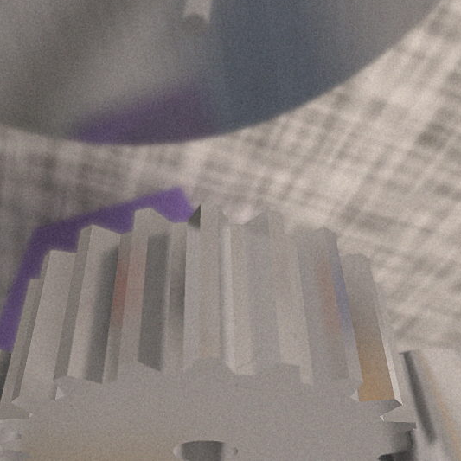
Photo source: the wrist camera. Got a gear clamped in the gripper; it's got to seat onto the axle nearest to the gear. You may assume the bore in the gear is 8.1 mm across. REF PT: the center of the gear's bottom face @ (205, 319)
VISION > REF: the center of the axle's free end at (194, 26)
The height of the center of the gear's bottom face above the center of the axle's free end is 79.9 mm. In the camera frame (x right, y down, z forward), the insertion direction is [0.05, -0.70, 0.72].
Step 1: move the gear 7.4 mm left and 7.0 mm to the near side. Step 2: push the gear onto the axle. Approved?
No. Swing the gear's tail end 3.5° left and 5.7° to the near side, pivoting on its leading end. Then make that move, and slide it straight on.
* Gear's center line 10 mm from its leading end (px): (205, 384)
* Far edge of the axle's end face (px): (193, 38)
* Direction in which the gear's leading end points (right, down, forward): [0.00, -0.77, 0.64]
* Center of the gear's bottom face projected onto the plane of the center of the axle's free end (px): (222, 56)
